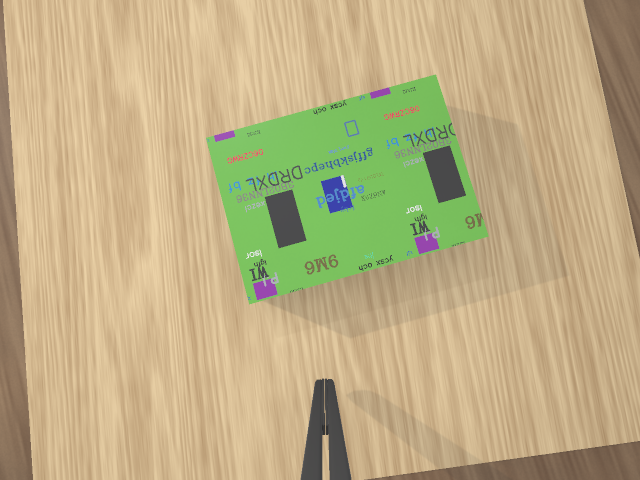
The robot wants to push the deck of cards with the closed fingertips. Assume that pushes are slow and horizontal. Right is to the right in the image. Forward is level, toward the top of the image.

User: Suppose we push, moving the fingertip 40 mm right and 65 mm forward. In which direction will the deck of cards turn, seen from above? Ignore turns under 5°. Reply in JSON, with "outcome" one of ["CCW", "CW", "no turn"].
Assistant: {"outcome": "CCW"}

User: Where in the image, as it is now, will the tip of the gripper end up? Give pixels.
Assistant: [420, 222]

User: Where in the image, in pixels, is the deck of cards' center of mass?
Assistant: [343, 191]

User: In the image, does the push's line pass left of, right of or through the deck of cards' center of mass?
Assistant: Right of it
